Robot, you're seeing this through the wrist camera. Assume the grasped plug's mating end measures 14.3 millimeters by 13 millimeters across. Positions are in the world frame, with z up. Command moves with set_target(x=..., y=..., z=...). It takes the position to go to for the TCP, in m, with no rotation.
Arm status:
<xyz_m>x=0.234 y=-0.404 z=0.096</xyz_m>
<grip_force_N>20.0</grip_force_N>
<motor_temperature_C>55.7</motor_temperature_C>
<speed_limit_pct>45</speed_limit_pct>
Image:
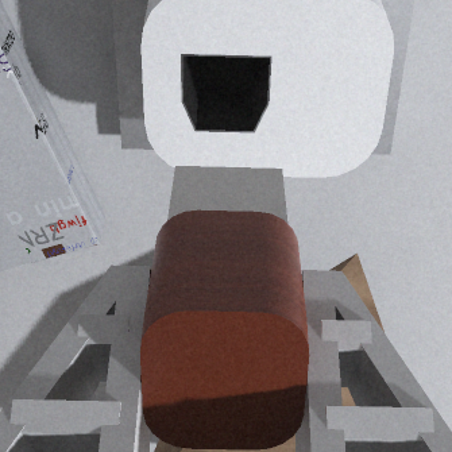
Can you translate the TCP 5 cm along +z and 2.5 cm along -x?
set_target(x=0.209, y=-0.404, z=0.146)
